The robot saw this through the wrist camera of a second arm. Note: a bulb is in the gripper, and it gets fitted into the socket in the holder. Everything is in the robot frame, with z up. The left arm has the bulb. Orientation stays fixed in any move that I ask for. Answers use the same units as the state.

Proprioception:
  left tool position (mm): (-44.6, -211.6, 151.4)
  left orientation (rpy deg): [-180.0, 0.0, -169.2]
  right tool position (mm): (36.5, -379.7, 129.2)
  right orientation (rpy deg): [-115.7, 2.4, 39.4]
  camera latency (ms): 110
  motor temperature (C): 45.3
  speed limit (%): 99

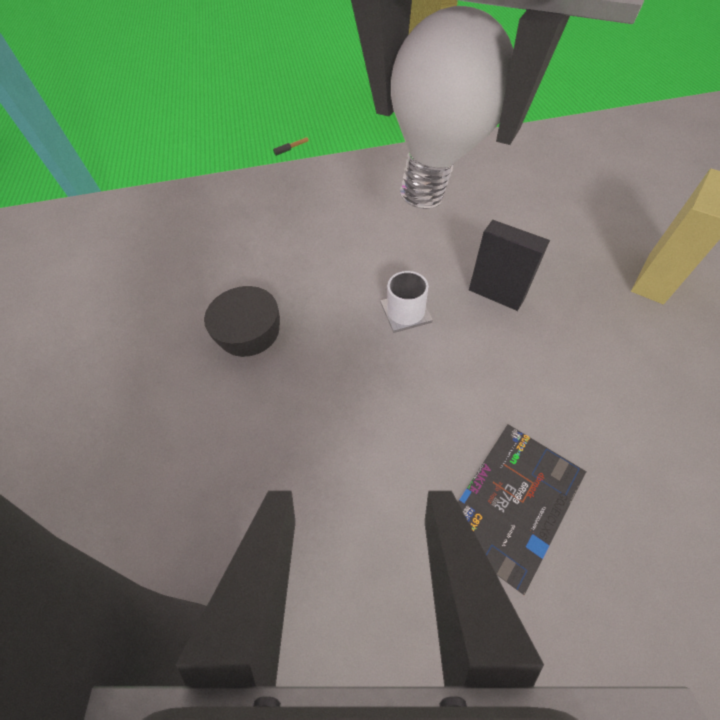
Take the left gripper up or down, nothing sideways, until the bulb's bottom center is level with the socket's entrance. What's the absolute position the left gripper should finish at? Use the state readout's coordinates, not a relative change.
(-44.6, -211.6, 73.7)
